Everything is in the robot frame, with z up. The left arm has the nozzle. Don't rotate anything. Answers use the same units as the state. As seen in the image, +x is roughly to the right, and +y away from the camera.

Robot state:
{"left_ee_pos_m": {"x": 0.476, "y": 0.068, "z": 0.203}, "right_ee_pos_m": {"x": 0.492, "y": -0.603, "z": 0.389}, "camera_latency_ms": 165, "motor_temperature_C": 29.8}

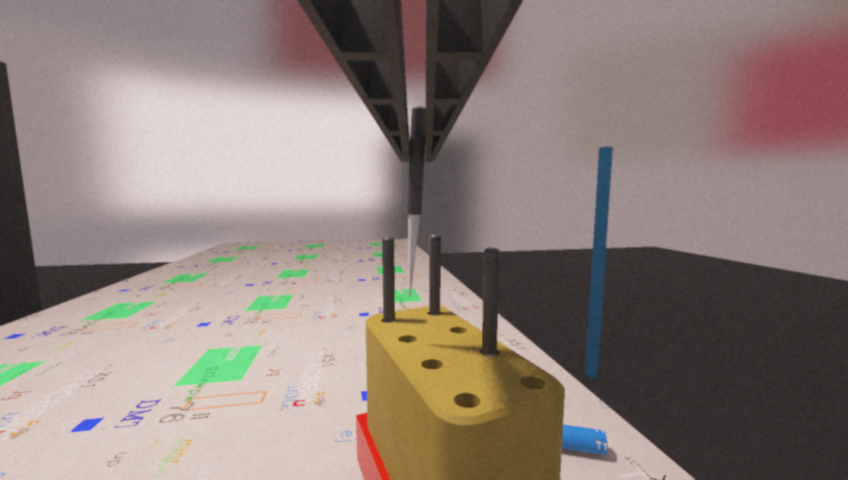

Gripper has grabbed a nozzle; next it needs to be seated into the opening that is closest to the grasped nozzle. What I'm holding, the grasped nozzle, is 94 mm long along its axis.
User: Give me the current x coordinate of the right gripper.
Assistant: 0.492
